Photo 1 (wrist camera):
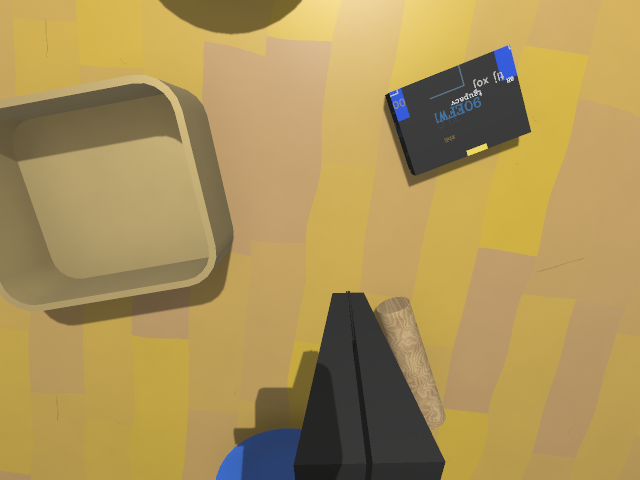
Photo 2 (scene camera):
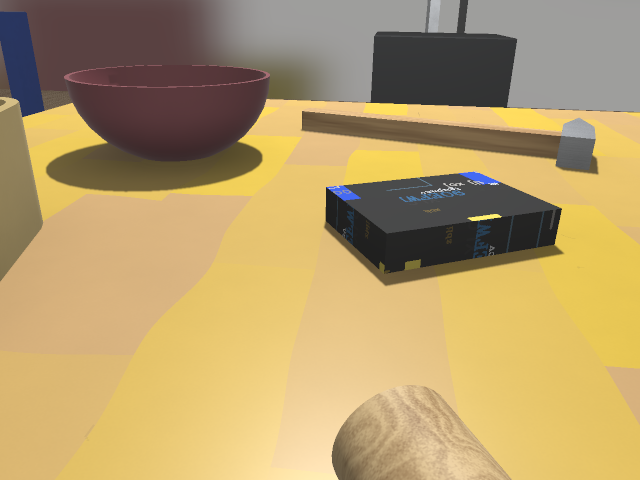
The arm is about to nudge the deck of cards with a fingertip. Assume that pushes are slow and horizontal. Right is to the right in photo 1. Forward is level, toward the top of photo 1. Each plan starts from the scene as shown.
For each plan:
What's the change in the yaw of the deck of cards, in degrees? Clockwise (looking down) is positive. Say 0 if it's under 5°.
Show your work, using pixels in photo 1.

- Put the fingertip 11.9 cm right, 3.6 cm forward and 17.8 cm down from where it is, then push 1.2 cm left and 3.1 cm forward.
Center of mass: (456, 113)
Path: (481, 176) to (470, 137)
Looking along the push, its line passes 0.3 cm right of the center of mass.
That leaves almost no lever to turn it.
Answer: 0

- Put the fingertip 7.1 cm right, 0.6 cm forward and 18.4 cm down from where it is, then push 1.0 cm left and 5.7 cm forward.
Center of mass: (456, 113)
Path: (417, 212) to (409, 141)
Looking along the push, its line passes 3.9 cm left of the center of mass.
Pushing on the left turns it clockwise.
Answer: 24

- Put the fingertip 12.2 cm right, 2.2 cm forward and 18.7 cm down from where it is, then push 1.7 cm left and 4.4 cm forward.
Center of mass: (456, 113)
Path: (478, 191) to (463, 137)
Looking along the push, its line passes 0.1 cm right of the center of mass.
That leaves almost no lever to turn it.
Answer: 0
